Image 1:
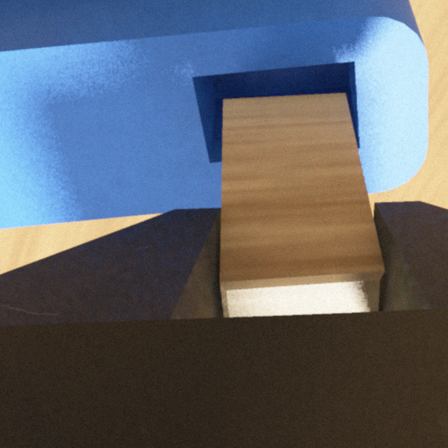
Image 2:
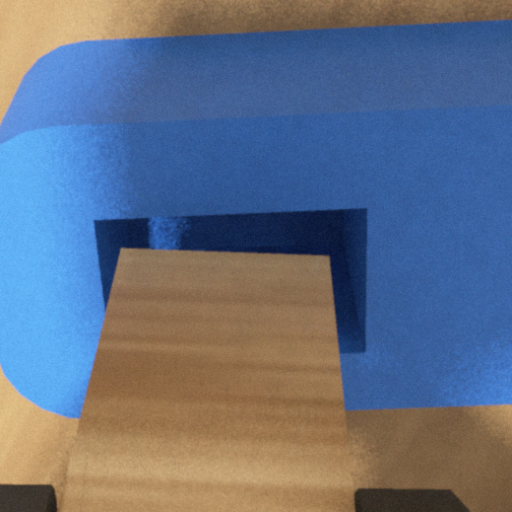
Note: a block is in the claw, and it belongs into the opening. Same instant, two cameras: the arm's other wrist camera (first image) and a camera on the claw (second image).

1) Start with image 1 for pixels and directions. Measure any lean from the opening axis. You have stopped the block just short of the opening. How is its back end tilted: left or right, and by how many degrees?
Right, 2.0°
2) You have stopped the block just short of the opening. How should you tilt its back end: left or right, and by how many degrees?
Left, 2.0°
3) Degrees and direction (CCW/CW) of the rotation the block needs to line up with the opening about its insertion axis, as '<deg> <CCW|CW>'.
4.1 CCW
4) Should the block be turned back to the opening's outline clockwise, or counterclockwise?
counterclockwise
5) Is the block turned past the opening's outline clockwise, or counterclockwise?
clockwise
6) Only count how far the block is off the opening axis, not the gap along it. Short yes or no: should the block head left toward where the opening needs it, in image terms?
Yes
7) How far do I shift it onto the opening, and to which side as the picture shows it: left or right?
0.9 mm to the left
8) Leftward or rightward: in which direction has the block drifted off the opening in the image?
Rightward
